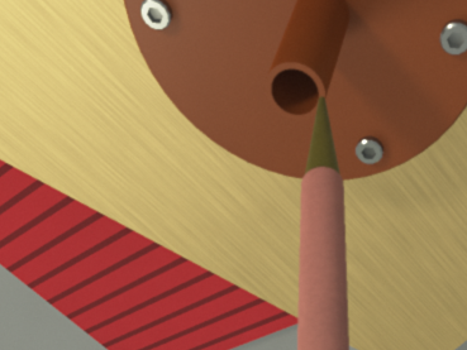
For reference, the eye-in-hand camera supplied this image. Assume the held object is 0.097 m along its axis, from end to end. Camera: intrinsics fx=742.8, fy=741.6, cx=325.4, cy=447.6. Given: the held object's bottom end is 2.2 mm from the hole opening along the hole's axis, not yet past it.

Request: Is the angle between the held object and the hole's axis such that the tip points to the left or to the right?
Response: Left
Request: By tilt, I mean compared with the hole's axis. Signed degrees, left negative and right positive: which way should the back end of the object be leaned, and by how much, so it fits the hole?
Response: -9°
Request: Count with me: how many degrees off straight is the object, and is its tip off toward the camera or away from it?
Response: 7 degrees, away from the camera.
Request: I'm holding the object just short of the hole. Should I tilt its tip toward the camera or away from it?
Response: Toward the camera.
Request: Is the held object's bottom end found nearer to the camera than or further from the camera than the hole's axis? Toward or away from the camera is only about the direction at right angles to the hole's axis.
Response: Nearer
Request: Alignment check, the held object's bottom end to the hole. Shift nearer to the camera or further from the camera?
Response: Further
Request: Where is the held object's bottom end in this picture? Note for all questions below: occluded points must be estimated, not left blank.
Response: (322, 99)
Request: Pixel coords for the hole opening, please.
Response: (294, 92)
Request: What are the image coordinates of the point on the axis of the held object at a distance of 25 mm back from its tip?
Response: (322, 180)
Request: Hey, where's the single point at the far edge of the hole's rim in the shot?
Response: (288, 112)
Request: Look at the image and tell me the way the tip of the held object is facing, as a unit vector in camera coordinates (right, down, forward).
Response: [-0.01, -0.81, 0.59]
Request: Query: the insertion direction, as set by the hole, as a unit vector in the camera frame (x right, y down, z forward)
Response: [0.18, -0.83, 0.53]
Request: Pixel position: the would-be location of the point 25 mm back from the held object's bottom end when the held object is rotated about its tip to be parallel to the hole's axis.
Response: (294, 186)
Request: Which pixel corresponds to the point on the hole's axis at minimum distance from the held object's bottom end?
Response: (292, 99)
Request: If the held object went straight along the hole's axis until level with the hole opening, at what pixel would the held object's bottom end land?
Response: (324, 92)
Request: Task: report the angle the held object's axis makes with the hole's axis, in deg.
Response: 11
